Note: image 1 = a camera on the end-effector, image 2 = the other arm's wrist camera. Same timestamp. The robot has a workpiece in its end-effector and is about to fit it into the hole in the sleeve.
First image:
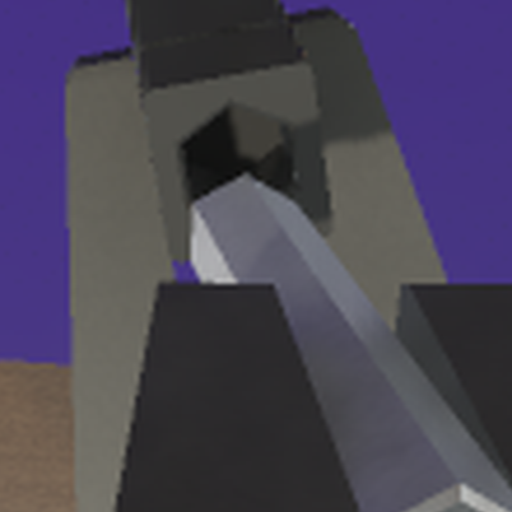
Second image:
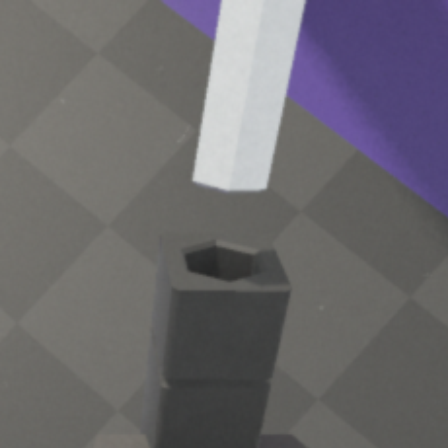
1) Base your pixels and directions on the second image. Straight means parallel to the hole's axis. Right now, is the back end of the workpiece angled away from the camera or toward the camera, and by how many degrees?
Away from the camera, 7 degrees

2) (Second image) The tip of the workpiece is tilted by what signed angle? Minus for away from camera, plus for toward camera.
+7°

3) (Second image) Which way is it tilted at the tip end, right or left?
left

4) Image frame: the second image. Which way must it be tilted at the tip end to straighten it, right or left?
right

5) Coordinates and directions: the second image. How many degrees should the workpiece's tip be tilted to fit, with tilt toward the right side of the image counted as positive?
2°

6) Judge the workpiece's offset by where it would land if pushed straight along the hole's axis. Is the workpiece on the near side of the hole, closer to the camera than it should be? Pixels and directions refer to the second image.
Yes

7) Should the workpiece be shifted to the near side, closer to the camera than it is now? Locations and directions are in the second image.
No
